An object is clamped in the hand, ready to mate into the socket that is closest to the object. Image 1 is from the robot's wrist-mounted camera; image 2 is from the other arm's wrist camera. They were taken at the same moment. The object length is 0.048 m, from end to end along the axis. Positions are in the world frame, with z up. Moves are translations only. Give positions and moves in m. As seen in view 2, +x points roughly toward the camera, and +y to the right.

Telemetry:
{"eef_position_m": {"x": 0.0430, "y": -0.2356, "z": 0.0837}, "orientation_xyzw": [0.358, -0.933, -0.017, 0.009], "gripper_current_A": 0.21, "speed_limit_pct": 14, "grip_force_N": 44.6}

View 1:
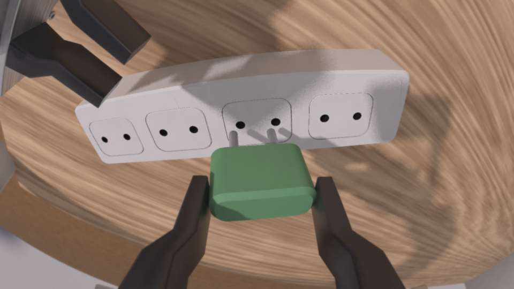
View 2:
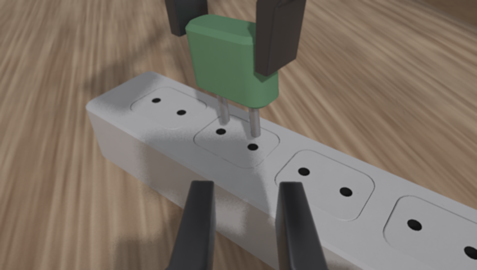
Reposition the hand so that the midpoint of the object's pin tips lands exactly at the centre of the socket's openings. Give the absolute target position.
{"x": 0.0404, "y": -0.2371, "z": 0.0751}

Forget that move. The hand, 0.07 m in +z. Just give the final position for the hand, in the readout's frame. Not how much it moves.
{"x": 0.0430, "y": -0.2356, "z": 0.1537}

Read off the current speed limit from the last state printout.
14%
